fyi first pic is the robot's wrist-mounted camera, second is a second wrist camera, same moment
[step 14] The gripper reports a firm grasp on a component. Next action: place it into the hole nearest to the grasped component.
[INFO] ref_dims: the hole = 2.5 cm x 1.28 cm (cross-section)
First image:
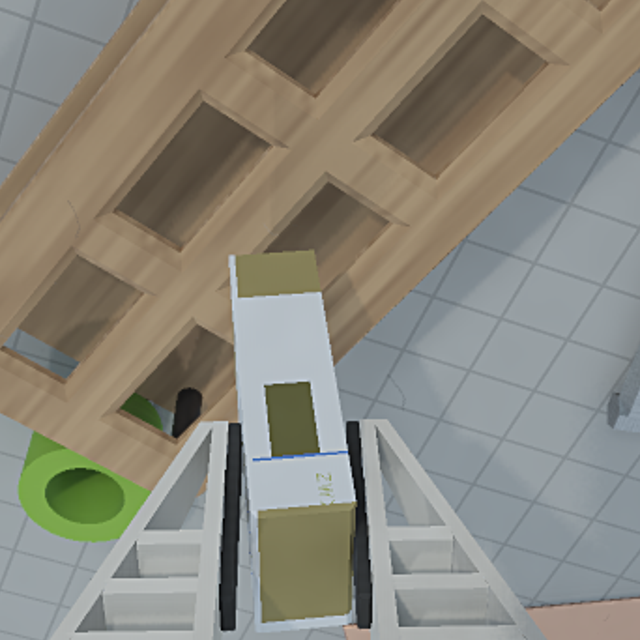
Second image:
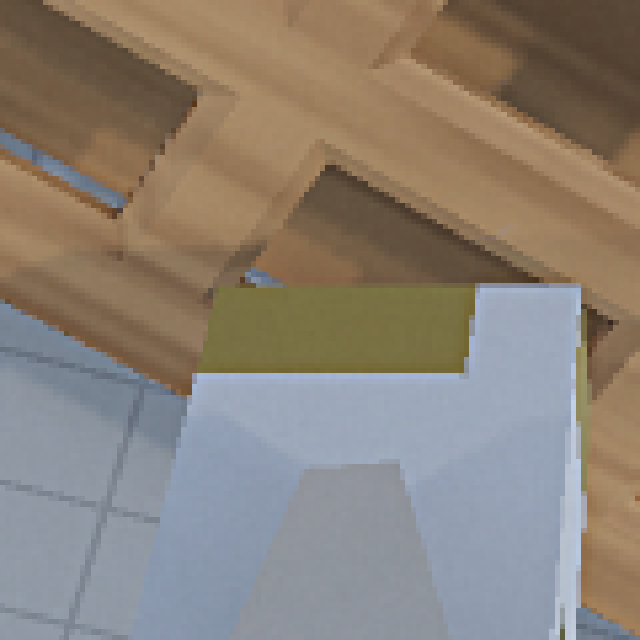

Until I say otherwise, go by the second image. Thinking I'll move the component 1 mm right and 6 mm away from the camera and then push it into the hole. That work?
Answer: No. Tilt the component's rear end 4 deg right and 7 deg towards the camera, pivoting on its tip. Twist it 37 deg clockwise, as seen from its rear end. Then make that move, and guide it straight in.
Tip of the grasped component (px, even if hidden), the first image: (272, 311)
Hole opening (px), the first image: (311, 260)
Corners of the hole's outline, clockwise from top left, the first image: (328, 186), (393, 229), (296, 328), (232, 290)
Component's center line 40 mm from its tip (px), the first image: (299, 539)
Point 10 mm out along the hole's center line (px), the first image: (310, 300)
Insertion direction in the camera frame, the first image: [0.02, -0.52, 0.85]
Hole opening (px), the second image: (426, 315)
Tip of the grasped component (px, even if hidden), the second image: (407, 346)
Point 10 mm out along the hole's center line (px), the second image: (424, 396)
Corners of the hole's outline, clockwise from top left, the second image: (327, 171), (617, 333), (520, 450), (235, 296)
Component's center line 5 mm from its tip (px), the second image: (399, 396)
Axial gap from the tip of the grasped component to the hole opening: 12 mm
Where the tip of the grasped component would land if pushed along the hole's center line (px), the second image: (411, 250)
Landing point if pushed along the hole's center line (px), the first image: (275, 263)
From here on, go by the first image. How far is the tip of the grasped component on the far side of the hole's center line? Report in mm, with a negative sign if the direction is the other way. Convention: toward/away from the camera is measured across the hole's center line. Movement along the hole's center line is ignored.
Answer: 1
